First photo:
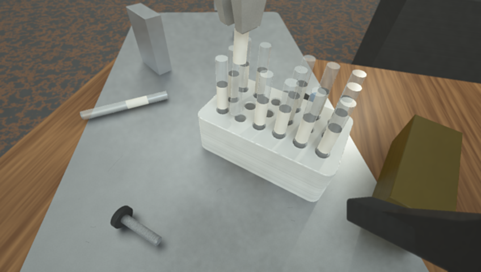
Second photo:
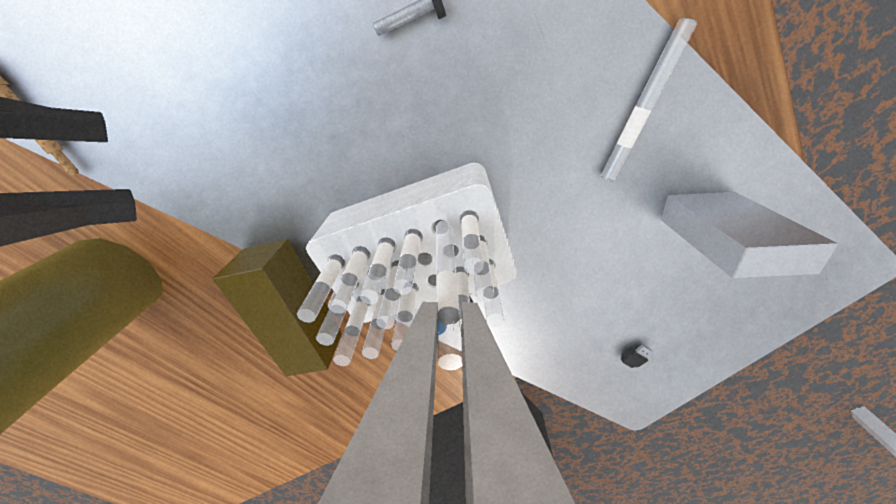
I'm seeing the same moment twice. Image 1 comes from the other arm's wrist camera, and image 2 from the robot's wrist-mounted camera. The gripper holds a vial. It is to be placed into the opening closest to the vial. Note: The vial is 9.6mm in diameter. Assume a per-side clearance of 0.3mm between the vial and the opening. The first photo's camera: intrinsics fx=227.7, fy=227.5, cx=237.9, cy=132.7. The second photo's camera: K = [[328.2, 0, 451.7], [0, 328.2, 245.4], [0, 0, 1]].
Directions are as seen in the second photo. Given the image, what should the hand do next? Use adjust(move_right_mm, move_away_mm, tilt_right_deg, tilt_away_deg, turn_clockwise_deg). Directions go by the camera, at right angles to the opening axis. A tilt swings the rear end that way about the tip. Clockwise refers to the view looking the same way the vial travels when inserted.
adjust(-1.9, 4.2, -3, -5, 0)
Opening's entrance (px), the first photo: [240, 117]
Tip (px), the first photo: [235, 112]
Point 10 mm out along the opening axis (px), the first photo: [240, 108]
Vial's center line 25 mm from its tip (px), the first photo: [237, 87]
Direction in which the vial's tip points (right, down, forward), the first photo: [-0.07, 0.73, 0.68]
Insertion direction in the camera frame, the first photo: [-0.04, 0.67, 0.74]
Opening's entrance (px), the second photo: [440, 227]
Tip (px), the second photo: [444, 226]
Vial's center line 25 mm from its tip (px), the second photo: [445, 251]
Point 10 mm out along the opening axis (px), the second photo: [440, 235]
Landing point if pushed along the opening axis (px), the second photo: [444, 221]
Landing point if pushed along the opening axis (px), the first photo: [235, 117]
